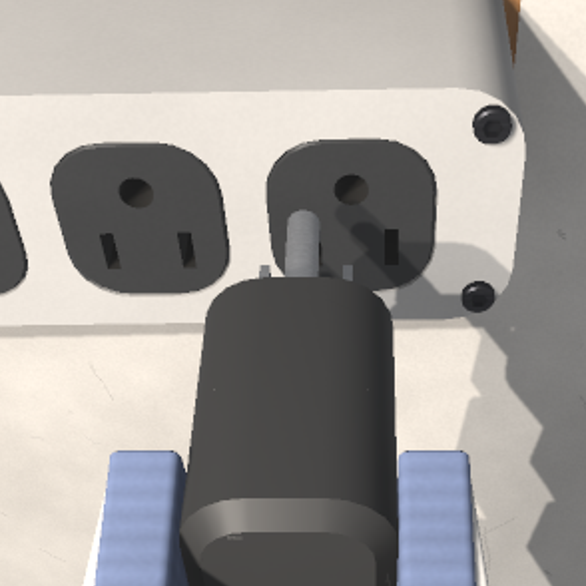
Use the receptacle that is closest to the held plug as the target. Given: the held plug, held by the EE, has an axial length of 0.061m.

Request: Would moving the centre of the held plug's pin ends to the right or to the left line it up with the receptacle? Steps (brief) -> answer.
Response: Leading end at (305, 253), receptacle at (352, 221)
Gap along the axis ≈ 11.3 mm
Pushed straight in, it lands at (308, 208)
Its miss has a component of 44.7 px to the left
Scale that way ≈ 6.26 px/mm
Offset = 44.7 / 6.26 = 7.1 mm
Final answer: Right
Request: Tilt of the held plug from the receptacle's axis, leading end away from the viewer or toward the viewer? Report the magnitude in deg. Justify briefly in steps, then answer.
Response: If it were straight, the held plug would be seen about 38° from end-on
It's seen about 39° from end-on
Its rear end leans 39 - 38 = 1° away from the viewer, so its leading end points toward the viewer
Final answer: 1° toward
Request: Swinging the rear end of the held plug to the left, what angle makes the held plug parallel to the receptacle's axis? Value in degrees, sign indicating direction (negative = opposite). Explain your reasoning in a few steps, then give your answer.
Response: Leading end at (305, 253)
50 mm back along its center line: (293, 513)
If it were straight, that would be at (292, 506)
The difference has a component of 1.2 px to the right
At about 8.01 px/mm, that's 1.2 / 8.01 = 0.1 mm
Its rear end leans asin(0.1 / 50) = 0° that way
Final answer: 0
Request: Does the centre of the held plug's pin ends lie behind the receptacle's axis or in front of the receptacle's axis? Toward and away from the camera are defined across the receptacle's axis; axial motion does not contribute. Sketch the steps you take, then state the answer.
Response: Leading end at (305, 253), receptacle at (352, 221)
Gap along the axis ≈ 11.3 mm
Pushed straight in, it lands at (308, 208)
Its miss has a component of 11.2 px toward the viewer
Scale that way ≈ 5.31 px/mm
Offset = 11.2 / 5.31 = 2.1 mm
Final answer: In front
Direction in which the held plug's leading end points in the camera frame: [0.00, -0.81, 0.59]
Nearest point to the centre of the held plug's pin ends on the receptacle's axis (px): (351, 266)
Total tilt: 2°
